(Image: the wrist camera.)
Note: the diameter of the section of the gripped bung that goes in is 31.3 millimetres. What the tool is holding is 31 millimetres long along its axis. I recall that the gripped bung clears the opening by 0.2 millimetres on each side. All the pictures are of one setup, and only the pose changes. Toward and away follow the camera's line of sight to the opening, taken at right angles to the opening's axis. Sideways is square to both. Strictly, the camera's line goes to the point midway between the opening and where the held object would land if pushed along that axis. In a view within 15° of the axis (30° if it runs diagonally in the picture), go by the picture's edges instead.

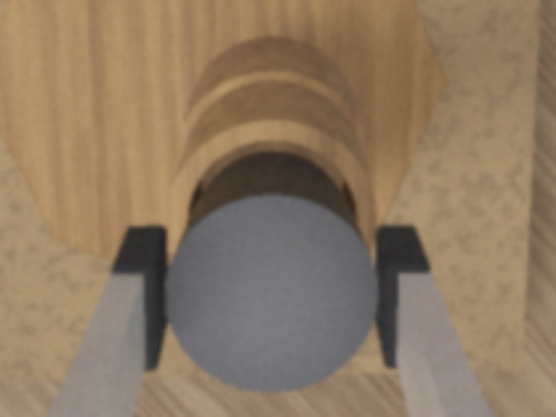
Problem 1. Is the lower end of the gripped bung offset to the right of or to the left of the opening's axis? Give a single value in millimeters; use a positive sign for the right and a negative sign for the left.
0.0
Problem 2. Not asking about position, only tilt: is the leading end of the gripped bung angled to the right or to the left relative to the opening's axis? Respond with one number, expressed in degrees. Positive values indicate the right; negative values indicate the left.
0
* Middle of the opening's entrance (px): (272,221)
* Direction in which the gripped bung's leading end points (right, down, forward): [-0.04, -0.21, 0.98]

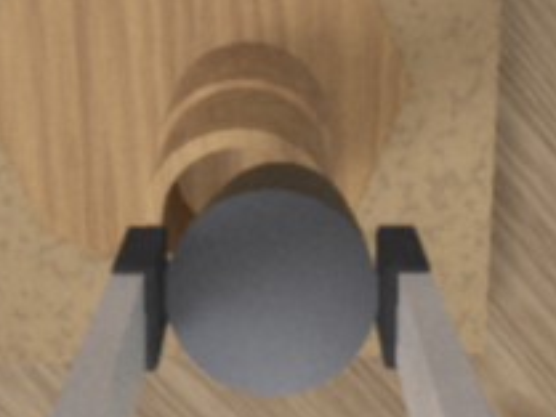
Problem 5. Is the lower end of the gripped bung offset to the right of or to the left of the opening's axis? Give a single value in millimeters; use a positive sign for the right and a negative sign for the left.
7.9
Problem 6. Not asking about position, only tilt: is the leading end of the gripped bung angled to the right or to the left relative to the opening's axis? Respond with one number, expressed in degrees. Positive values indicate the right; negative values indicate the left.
3
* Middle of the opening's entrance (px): (239,221)
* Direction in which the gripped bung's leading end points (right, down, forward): [0.01, -0.12, 0.99]

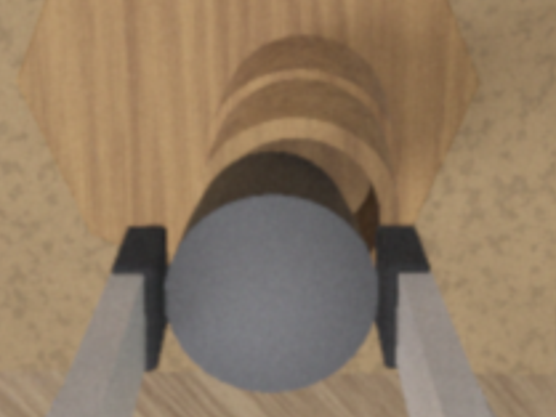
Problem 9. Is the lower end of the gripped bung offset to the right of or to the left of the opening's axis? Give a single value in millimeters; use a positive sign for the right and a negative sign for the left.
-4.3
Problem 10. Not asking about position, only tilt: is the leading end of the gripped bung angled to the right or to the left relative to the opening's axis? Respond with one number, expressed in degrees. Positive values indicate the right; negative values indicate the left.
-3
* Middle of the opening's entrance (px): (296,218)
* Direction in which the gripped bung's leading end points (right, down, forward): [-0.04, -0.21, 0.98]

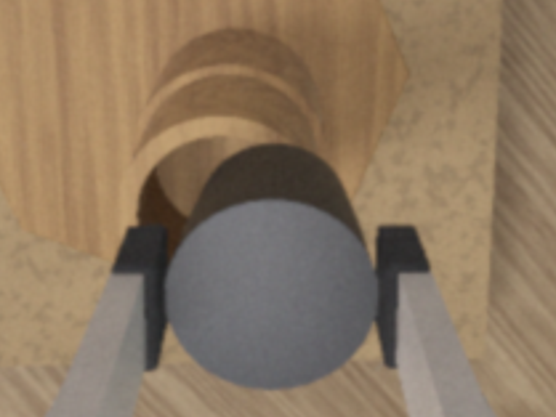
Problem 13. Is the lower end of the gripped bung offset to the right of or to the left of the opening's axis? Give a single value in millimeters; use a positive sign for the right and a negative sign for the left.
9.9
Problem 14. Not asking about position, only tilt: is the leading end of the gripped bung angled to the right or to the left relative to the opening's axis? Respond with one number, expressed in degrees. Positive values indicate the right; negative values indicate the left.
0
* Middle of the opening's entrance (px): (220,215)
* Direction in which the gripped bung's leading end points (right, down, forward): [-0.03, -0.28, 0.96]

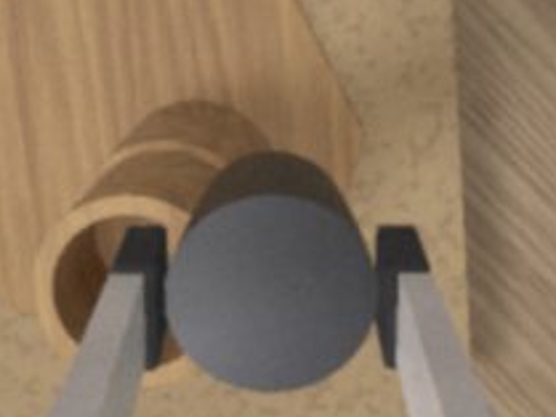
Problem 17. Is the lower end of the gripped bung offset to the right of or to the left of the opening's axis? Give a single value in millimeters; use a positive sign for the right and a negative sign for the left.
18.6
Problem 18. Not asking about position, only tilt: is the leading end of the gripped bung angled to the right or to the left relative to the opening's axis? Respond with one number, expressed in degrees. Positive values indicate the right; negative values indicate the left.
-6
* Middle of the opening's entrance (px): (132,293)
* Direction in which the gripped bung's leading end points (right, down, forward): [-0.04, -0.21, 0.98]

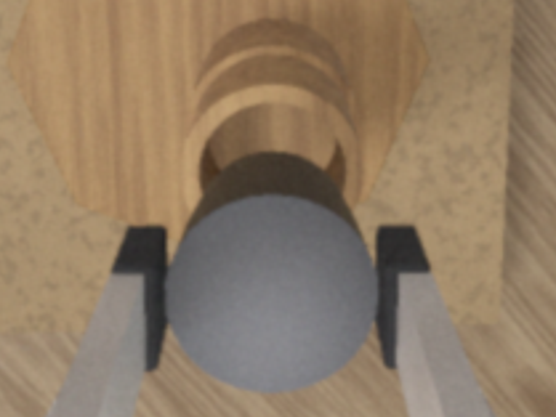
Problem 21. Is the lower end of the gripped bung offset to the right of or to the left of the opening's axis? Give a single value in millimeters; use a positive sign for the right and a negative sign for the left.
0.0
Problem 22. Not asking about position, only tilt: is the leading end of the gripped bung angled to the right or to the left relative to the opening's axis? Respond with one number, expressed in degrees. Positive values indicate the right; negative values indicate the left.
0
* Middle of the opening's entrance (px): (272,173)
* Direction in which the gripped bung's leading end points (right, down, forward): [-0.04, -0.21, 0.98]

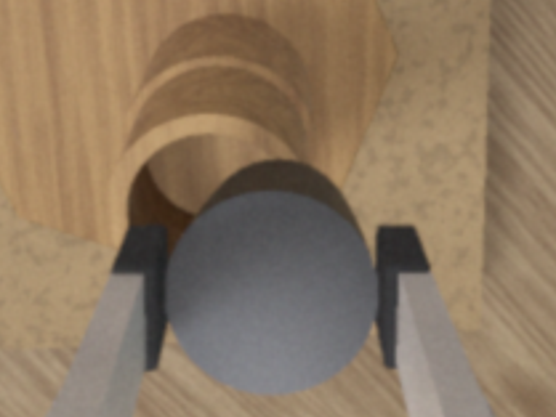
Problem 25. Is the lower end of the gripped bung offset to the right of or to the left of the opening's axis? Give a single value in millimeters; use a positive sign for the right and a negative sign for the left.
13.0
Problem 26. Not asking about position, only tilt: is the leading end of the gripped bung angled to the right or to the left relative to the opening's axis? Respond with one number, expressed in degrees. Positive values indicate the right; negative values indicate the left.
3
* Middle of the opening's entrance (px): (210,211)
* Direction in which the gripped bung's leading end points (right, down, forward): [0.00, -0.14, 0.99]

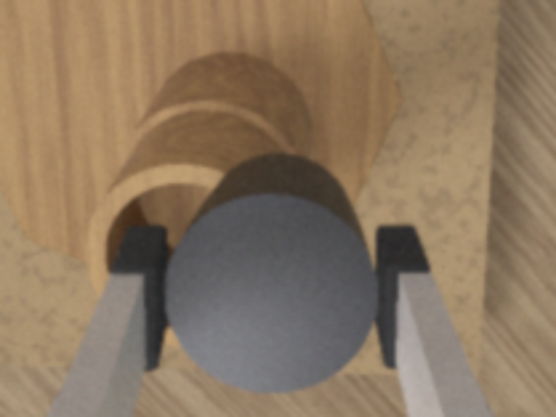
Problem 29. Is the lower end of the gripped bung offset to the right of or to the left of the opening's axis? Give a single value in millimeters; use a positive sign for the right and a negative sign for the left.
15.5
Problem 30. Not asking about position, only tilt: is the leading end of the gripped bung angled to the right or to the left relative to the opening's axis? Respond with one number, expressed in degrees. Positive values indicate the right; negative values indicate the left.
-1
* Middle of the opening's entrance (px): (185,258)
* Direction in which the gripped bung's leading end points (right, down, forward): [0.00, -0.19, 0.98]
